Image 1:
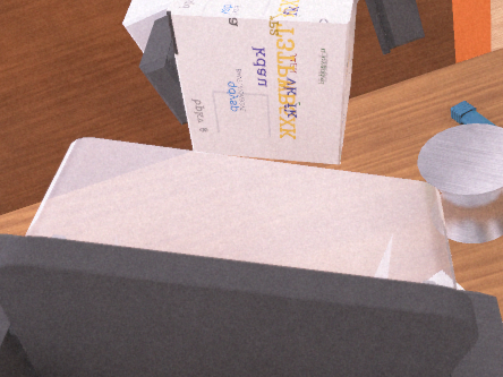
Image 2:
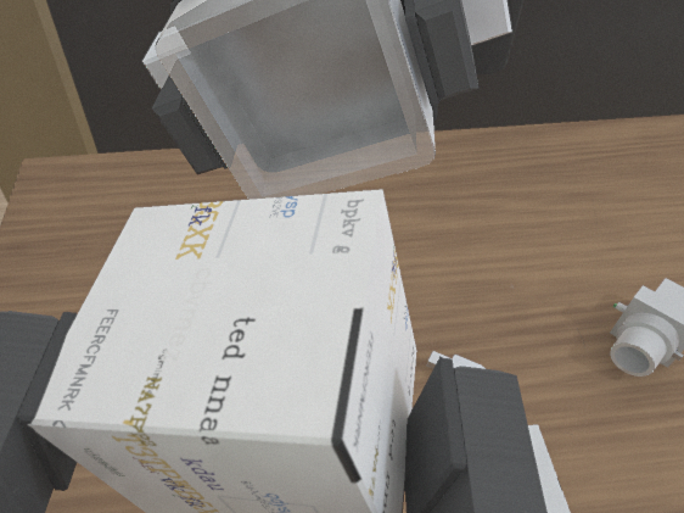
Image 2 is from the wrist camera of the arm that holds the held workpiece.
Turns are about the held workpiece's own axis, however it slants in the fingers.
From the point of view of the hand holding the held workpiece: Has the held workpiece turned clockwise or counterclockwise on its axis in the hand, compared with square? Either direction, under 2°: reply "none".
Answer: Counterclockwise
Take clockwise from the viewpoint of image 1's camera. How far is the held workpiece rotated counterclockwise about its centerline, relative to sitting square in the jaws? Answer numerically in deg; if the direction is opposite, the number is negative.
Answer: -22
